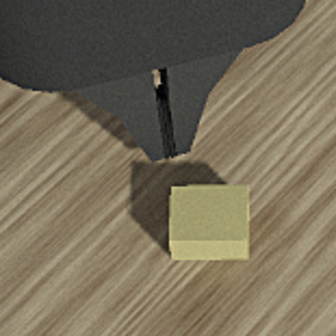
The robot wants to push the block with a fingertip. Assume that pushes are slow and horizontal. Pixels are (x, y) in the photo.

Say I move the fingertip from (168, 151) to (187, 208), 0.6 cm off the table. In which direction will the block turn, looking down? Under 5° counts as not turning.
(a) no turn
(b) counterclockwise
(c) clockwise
b
